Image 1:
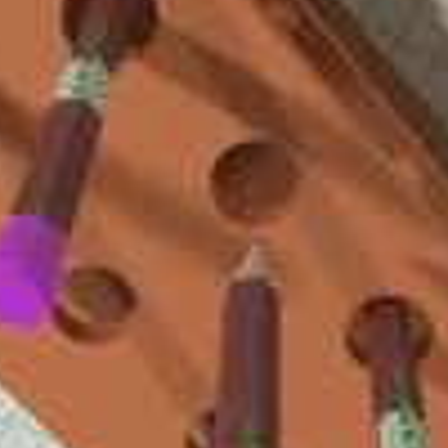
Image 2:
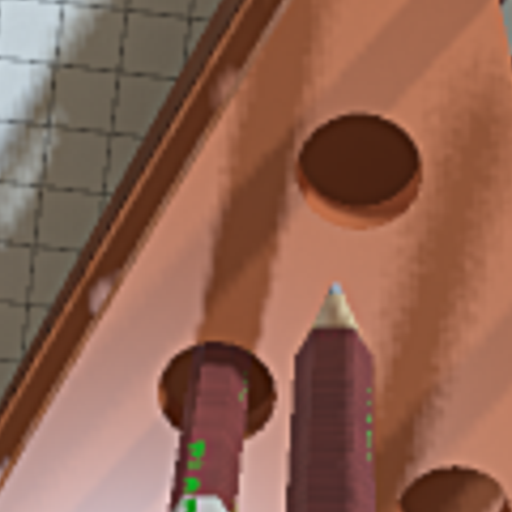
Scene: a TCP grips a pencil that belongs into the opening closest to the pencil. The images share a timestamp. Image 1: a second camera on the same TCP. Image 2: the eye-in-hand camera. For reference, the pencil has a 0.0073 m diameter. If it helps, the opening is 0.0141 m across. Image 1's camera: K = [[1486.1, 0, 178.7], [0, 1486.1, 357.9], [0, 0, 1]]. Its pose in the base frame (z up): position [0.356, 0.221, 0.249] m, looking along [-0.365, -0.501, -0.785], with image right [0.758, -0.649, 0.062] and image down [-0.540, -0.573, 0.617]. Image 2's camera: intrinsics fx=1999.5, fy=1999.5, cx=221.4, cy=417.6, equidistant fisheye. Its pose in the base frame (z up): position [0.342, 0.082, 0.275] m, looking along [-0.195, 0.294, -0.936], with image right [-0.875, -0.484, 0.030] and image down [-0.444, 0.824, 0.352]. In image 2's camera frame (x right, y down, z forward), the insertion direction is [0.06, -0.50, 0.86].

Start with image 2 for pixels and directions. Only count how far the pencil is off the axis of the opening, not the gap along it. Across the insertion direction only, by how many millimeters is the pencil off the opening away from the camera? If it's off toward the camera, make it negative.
+0.8 mm
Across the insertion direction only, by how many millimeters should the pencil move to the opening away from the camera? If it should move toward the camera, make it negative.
-0.8 mm
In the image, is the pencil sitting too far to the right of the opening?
No
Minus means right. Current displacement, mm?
2.4 mm
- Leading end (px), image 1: x=254, y=248
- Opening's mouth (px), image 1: x=256, y=184
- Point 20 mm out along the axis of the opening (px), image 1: x=254, y=242
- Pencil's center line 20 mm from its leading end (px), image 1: x=251, y=320
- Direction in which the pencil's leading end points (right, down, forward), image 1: [0.06, -0.50, 0.86]
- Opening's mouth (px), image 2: x=359, y=172
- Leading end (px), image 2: x=335, y=286
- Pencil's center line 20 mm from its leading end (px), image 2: x=333, y=384
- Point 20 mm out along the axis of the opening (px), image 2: x=359, y=248
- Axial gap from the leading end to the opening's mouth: 27.3 mm
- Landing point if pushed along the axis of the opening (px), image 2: x=337, y=178
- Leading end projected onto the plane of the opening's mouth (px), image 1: x=257, y=168
